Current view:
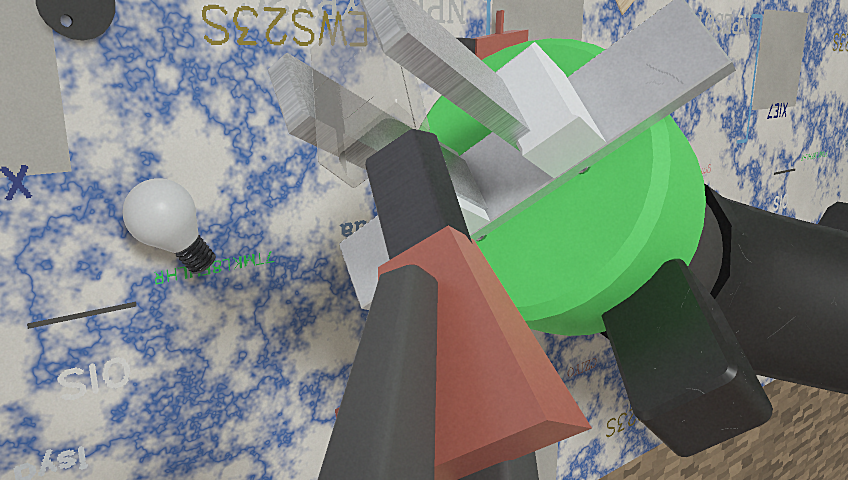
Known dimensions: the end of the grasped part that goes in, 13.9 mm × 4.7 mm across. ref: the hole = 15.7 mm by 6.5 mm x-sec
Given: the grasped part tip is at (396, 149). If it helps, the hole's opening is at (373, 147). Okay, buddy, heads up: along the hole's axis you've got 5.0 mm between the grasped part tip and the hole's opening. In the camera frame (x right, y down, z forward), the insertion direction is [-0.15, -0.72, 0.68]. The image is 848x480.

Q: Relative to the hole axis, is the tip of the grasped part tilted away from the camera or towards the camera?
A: Towards
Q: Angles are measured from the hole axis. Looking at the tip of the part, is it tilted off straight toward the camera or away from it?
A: Toward
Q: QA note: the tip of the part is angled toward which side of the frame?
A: Left
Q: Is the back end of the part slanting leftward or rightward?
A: It slants rightward.
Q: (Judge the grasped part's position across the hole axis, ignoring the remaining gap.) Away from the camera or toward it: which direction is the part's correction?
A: Away from the camera.
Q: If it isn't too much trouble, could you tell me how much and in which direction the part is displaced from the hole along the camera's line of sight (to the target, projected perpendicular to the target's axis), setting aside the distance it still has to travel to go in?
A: 3 mm toward the camera
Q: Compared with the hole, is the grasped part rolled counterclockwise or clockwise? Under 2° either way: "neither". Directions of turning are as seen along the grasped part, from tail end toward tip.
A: neither
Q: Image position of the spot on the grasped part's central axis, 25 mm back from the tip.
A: (433, 279)
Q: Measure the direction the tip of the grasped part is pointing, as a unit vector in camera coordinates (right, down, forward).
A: [-0.24, -0.84, 0.49]
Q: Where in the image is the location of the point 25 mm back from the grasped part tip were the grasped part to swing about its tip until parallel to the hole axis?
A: (417, 260)
